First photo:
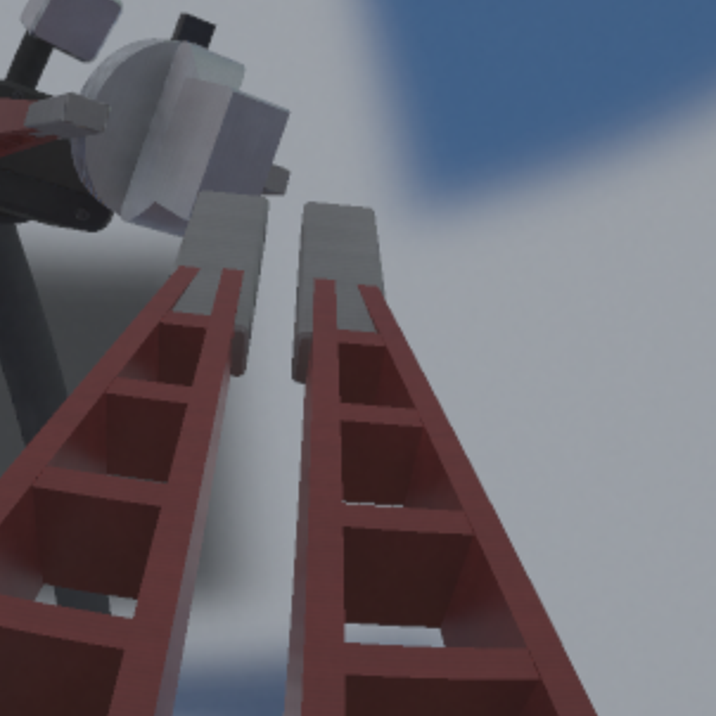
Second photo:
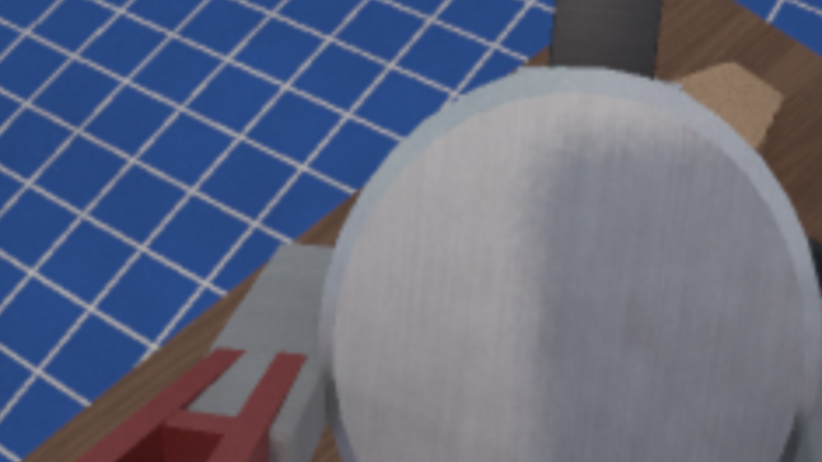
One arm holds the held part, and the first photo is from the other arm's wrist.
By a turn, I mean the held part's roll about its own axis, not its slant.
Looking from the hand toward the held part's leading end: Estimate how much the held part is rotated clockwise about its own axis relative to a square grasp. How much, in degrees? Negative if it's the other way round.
1
